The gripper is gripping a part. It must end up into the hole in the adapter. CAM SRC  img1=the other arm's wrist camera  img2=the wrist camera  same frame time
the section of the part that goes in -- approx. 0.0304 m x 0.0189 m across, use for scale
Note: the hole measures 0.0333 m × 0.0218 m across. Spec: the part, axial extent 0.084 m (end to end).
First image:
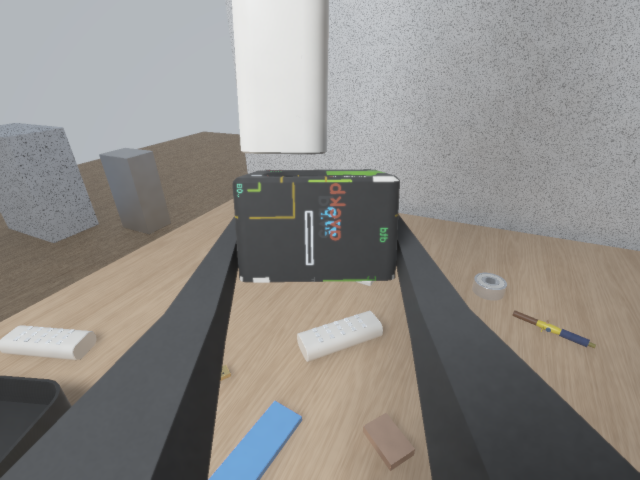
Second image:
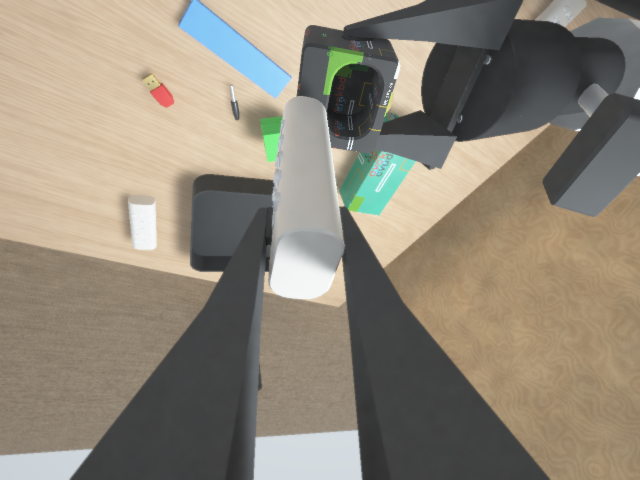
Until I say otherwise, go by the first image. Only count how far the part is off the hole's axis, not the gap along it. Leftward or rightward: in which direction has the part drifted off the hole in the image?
Leftward
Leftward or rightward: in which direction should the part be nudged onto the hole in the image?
Rightward
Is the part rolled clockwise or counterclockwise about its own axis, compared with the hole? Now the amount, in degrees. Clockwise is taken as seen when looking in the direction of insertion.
clockwise, 4°
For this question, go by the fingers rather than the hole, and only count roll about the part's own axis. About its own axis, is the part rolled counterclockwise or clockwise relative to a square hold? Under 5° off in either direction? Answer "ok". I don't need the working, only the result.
clockwise
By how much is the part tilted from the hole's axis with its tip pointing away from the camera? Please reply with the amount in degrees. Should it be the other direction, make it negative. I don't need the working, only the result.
3
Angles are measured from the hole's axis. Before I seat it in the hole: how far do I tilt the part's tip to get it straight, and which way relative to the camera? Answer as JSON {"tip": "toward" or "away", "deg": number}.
{"tip": "toward", "deg": 3}
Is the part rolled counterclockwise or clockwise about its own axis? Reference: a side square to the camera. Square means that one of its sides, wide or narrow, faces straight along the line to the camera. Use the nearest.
clockwise
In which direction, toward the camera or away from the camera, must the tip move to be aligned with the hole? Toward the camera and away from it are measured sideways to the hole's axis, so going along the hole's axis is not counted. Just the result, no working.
toward
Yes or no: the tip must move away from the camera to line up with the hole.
no
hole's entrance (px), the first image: (320, 173)
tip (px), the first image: (284, 152)
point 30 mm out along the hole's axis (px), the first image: (319, 66)
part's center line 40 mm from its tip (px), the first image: (282, 25)
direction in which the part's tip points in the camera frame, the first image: [-0.01, 0.95, 0.31]
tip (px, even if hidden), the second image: (301, 129)
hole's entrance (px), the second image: (352, 104)
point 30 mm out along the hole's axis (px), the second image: (356, 137)
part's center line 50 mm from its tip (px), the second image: (303, 196)
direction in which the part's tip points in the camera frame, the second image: [-0.05, -0.70, 0.71]
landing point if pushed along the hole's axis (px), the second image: (302, 122)
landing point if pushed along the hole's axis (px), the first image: (285, 170)
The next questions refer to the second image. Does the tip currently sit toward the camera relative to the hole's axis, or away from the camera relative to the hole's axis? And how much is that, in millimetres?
away, 8.6 mm
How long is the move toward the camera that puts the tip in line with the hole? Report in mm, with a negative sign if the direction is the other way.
8.6
